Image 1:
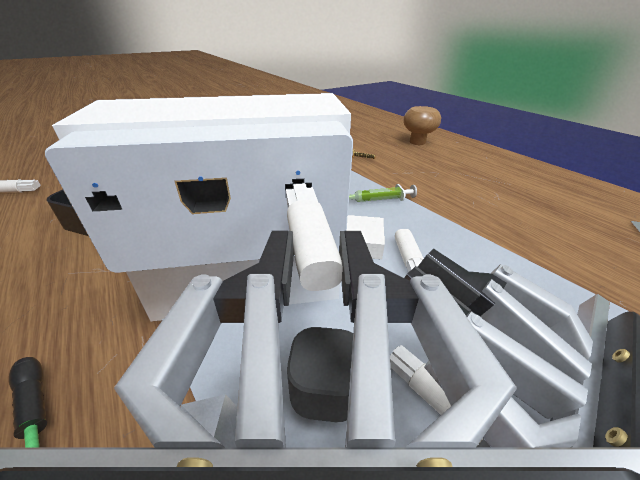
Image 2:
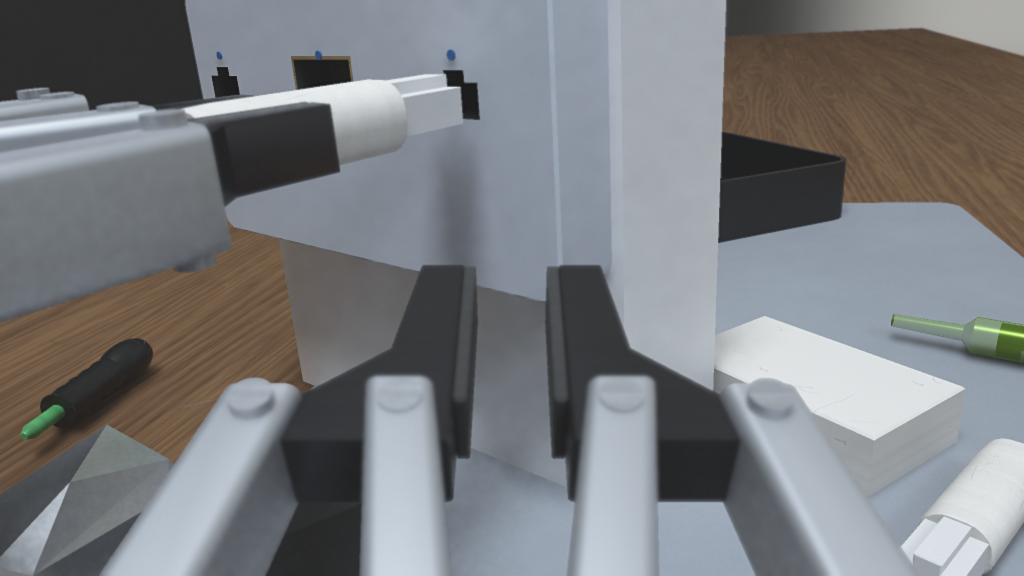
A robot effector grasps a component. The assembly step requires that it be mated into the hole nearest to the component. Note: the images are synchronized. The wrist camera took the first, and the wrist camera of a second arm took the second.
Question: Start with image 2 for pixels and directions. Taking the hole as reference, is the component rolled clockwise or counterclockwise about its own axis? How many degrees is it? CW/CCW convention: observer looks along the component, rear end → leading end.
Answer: 0.0°
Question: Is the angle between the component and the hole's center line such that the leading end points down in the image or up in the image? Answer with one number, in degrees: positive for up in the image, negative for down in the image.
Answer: 0.0
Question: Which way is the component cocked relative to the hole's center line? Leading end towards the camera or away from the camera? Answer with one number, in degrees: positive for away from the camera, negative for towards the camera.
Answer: 1.5
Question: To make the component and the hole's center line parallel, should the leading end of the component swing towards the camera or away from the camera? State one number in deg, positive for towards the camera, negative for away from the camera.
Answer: 1.5
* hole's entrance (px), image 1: (298, 190)
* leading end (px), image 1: (299, 195)
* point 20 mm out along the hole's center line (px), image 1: (303, 213)
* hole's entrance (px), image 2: (455, 100)
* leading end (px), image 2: (439, 104)
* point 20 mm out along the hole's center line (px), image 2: (376, 116)
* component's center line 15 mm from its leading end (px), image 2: (381, 115)
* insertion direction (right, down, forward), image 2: [0.63, -0.31, 0.71]
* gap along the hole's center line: 0.0044 m
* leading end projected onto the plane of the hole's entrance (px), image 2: (455, 101)
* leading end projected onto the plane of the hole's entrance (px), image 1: (298, 190)
